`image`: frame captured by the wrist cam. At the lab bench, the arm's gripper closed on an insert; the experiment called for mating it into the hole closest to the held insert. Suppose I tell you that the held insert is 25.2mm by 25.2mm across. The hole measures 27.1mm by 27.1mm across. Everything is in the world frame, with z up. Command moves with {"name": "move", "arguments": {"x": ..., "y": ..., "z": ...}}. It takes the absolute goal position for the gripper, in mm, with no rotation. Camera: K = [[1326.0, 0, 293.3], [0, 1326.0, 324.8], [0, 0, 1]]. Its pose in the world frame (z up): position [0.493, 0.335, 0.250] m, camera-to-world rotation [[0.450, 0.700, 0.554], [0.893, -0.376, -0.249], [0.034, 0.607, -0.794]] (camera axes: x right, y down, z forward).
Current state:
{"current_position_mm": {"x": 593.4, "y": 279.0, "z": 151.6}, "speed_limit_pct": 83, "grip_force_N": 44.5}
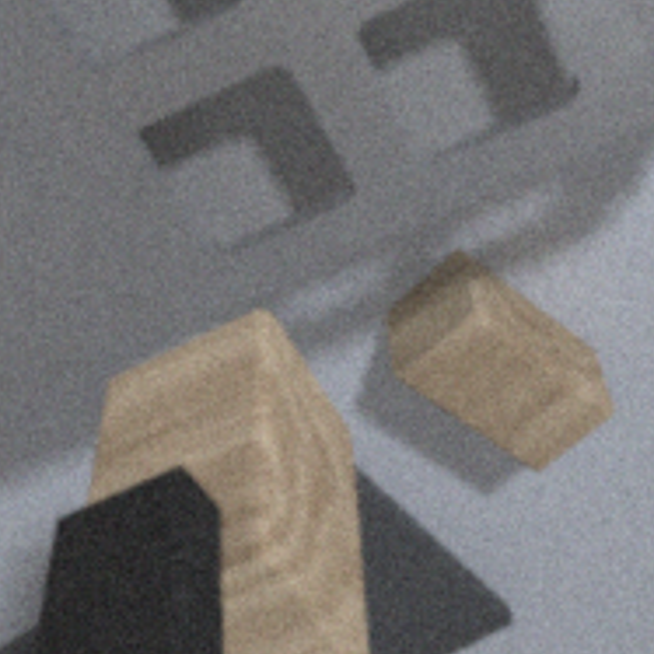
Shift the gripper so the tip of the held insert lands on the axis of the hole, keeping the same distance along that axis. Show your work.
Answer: Now at {"x": 593.4, "y": 279.0, "z": 151.6}
Move by {"x": -8.8, "y": 7.4, "z": 0.0}
x: 593.4 - 8.8 = 584.6
y: 279.0 + 7.4 = 286.4
z: 151.6 + 0.0 = 151.6
=> {"name": "move", "arguments": {"x": 584.6, "y": 286.4, "z": 151.6}}
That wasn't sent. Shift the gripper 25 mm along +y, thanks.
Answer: {"name": "move", "arguments": {"x": 593.4, "y": 304.0, "z": 151.6}}
